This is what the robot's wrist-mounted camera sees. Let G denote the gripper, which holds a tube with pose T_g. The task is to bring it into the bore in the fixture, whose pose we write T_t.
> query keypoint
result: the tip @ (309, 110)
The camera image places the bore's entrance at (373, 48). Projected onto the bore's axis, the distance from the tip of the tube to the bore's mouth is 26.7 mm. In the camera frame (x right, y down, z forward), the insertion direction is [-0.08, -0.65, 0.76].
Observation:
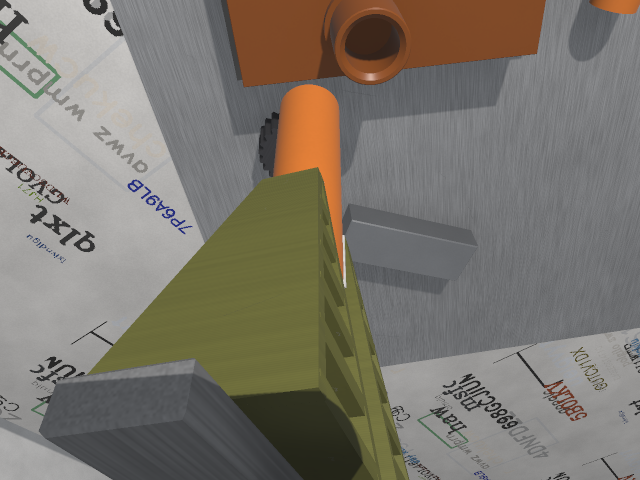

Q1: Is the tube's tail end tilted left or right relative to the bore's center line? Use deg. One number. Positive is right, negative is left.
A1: -6

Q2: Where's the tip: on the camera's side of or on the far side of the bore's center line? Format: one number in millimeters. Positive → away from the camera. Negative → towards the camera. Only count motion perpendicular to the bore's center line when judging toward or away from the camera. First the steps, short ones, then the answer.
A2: Tip at (309, 110), bore at (373, 48)
Gap along the axis ≈ 26.7 mm
Pushed straight in, it lands at (305, 75)
Its miss has a component of 8.6 px away from the camera
Scale that way ≈ 2.85 px/mm
Offset = 8.6 / 2.85 = 3.0 mm
So: 3.0

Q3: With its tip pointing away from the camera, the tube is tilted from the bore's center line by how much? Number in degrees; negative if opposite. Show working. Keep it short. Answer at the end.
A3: Tip at (309, 110)
20 mm back along its center line: (308, 151)
If it were straight, that would be at (313, 143)
The difference has a component of 6.6 px away from the camera
At about 3.14 px/mm, that's 6.6 / 3.14 = 2.1 mm
Its tail end leans asin(2.1 / 20) = 6° that way, so its tip points towards the camera
So: -6
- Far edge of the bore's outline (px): (377, 74)
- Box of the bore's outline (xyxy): [345, 19, 400, 75]
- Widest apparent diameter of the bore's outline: 58 px
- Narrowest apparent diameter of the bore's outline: 53 px
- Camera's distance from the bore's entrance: 19.5 cm
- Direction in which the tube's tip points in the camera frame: [0.00, -0.74, 0.67]
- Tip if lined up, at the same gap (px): (385, 81)
